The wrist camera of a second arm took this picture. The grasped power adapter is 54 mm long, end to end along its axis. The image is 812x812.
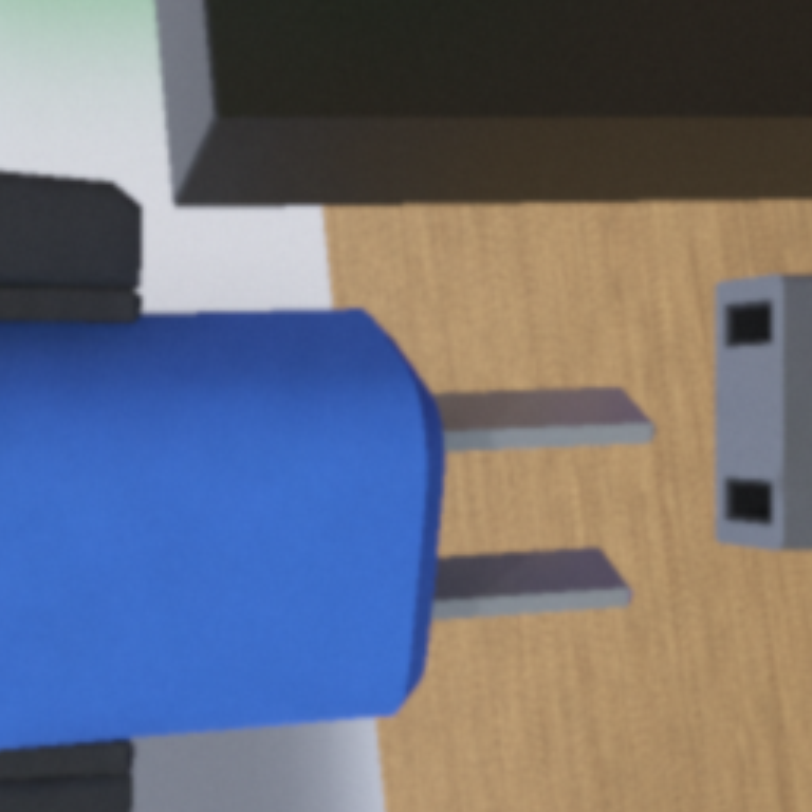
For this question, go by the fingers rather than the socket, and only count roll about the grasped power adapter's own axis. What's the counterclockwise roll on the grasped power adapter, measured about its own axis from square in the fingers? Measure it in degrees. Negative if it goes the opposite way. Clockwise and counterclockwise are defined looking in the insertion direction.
-18
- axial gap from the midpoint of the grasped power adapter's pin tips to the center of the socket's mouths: 9.2 mm
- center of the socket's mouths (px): (747, 412)
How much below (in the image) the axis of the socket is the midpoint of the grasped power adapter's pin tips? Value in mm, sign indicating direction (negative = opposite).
5.9
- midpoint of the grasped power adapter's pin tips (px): (628, 496)
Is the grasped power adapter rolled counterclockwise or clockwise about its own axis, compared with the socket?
clockwise
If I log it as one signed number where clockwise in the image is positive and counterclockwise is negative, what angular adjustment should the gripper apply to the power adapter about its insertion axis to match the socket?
-24°
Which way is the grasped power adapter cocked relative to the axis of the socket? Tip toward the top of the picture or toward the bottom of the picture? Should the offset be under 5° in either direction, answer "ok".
ok
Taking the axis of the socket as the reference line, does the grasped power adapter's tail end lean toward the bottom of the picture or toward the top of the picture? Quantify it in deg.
down, 2°
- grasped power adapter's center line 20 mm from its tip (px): (354, 510)
